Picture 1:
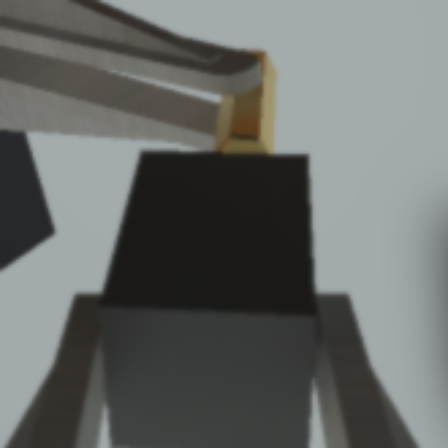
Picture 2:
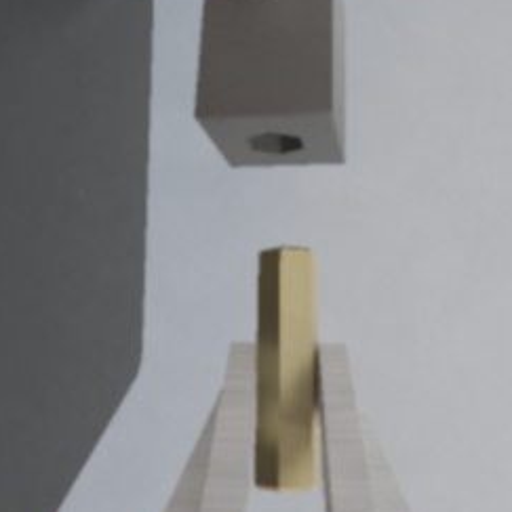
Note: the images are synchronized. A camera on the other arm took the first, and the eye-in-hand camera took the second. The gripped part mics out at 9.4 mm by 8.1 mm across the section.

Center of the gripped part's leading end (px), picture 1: (242,159)
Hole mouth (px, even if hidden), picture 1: (224,214)
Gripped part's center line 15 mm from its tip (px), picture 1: (247,112)
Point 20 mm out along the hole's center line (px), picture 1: (232,136)
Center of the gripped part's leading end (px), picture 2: (288,251)
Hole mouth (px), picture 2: (275,143)
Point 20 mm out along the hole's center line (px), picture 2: (271,270)
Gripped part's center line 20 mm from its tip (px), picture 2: (287,391)
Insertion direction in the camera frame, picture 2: [0.03, -0.94, 0.34]
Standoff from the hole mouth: 17 mm
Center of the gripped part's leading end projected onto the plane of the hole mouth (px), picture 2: (291,147)
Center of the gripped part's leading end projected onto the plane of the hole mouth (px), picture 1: (237,228)
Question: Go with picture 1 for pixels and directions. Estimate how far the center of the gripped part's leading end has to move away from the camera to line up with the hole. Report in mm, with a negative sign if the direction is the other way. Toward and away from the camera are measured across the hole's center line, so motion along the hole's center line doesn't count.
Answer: -2
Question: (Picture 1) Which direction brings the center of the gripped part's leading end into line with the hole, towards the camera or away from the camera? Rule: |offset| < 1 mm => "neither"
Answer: Towards
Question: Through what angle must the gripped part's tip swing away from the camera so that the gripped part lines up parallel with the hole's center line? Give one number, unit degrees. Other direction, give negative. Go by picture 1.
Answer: 1
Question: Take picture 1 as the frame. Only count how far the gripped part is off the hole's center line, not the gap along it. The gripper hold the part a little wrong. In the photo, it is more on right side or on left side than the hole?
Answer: Right side
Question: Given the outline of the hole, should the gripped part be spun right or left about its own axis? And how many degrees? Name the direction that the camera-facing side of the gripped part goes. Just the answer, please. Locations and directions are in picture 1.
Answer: Left, 4°
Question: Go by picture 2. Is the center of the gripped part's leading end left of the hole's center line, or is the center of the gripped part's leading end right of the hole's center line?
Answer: Right
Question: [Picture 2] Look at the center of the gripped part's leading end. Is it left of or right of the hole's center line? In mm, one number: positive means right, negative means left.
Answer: 2
